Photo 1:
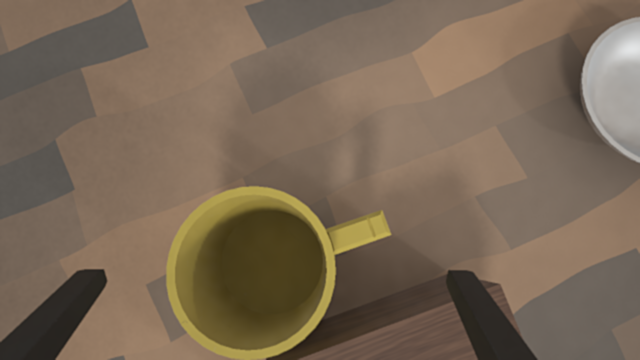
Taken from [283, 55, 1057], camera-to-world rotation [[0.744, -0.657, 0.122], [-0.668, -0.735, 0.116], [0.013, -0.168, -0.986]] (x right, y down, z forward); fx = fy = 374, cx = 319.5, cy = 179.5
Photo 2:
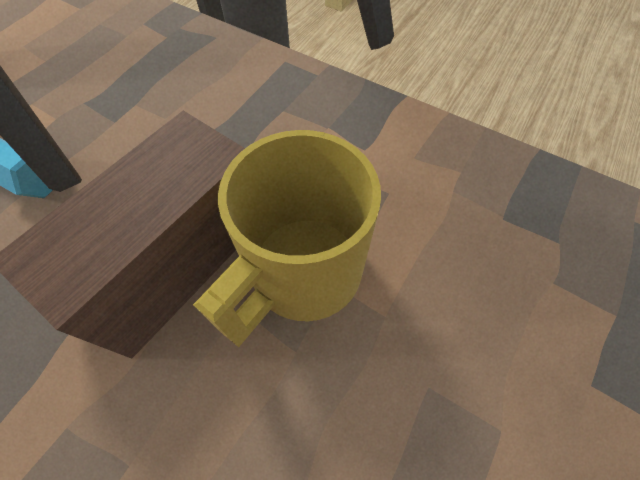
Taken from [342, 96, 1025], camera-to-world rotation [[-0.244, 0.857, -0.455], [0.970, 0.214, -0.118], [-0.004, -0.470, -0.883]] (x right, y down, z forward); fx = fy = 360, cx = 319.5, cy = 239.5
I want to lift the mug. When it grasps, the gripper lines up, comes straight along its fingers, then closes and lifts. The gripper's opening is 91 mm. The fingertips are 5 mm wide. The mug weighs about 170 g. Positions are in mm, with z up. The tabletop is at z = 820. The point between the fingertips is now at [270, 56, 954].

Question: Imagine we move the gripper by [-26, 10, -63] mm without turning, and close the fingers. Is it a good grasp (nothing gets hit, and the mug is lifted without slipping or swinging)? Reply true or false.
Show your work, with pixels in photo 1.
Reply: Open fingertips: [123, 287] and [336, 287]
Their height above the table: 71 mm
Way in: clear.
The fingers overlap it by 13 mm from their tips.
Width at the pads: 65 mm
Once gripped, the pads press on it about 5° from head-on.
Weight: about 170 g
Center of mass: [277, 259]
The pads can hold that.
Answer: true
